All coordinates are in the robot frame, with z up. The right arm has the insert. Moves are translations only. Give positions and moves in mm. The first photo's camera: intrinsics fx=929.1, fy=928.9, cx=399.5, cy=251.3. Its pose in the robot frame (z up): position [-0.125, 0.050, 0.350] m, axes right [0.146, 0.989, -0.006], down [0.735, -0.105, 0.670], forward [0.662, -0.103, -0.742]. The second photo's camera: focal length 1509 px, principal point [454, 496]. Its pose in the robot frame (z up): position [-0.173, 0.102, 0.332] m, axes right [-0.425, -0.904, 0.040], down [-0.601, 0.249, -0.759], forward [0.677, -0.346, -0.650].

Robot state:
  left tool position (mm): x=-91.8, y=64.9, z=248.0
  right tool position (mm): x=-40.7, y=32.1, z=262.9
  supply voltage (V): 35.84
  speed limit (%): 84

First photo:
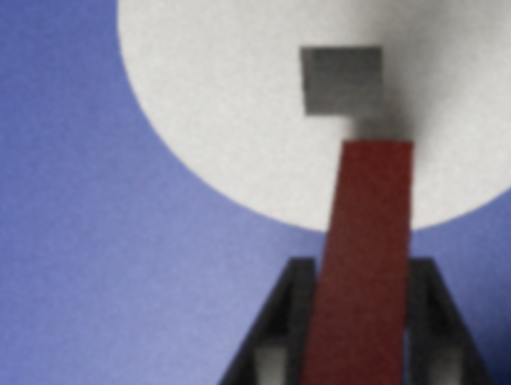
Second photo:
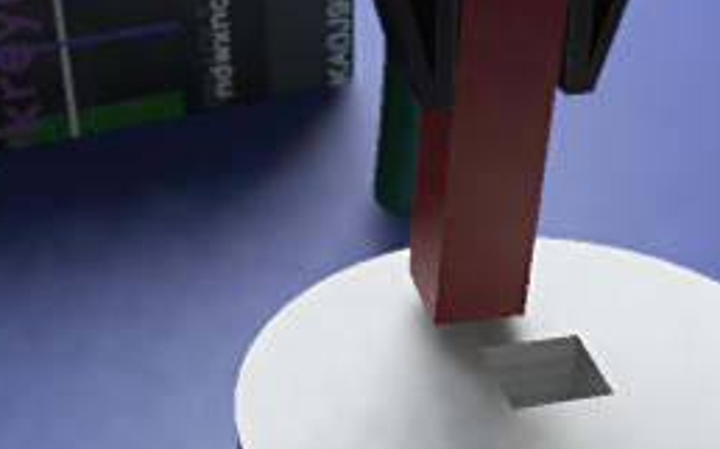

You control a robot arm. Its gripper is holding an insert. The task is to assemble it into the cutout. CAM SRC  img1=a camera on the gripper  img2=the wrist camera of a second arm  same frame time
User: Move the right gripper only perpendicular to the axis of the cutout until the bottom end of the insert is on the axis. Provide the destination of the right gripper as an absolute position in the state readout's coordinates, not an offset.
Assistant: x=-55.5, y=29.1, z=262.9
